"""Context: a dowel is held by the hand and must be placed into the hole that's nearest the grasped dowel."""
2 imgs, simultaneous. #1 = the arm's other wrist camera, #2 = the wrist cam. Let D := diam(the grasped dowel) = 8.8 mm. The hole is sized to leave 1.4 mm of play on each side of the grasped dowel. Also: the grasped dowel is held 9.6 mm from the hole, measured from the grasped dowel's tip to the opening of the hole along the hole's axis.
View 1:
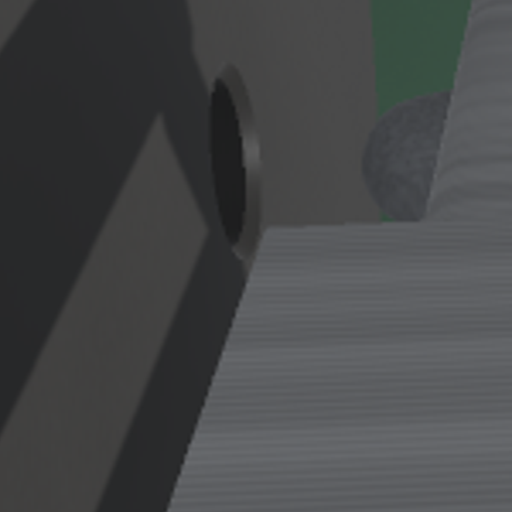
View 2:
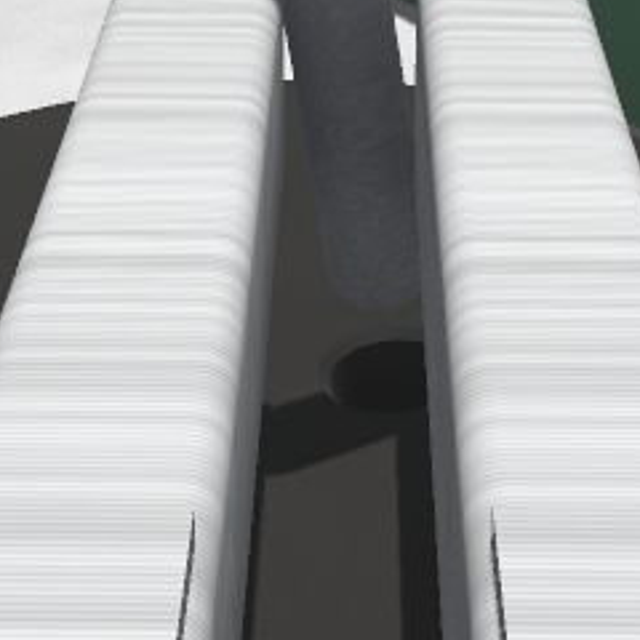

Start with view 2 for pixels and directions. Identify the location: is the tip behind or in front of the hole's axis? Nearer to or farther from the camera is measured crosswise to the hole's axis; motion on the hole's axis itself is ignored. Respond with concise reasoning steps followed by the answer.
View 2: tip at (386, 300), hole at (393, 367)
View 1: tip at (365, 175), hole at (236, 160)
Let g be the gap along the axis, d the offset away from view 2's camera, and s the offset to the right in view 2
s ≈ -0.2 mm
In view 2 it looks 5.4 mm out along the axis: 0.84 g + 0.54 d = 5.4
In view 1 it looks 1.9 mm across the axis (down is positive): -0.45 d + 0.9 s = 1.9
Solving: g = 9.4 mm, d = -4.6 mm
Answer: in front
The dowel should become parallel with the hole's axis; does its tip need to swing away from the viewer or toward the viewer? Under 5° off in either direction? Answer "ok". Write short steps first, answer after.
If it were straight, the dowel would be seen about 59° from end-on
It's seen about 59° from end-on
Its back end leans 59 - 59 = 0°
Answer: ok
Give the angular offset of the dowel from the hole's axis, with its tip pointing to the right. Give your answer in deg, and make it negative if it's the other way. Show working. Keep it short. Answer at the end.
Tip at (386, 300)
20 mm back along its center line: (350, 86)
If it were straight, that would be at (371, 83)
The difference has a component of 21.6 px to the left
At about 12.29 px/mm, that's 21.6 / 12.29 = 1.8 mm
Its back end leans asin(1.8 / 20) = 5° that way, so its tip points to the right
Answer: 5
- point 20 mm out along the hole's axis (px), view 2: (379, 163)
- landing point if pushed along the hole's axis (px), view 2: (393, 398)
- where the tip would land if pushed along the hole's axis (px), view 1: (223, 191)
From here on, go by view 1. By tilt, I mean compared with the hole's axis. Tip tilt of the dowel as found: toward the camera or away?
As found, the tip is tilted 2° away from the camera.
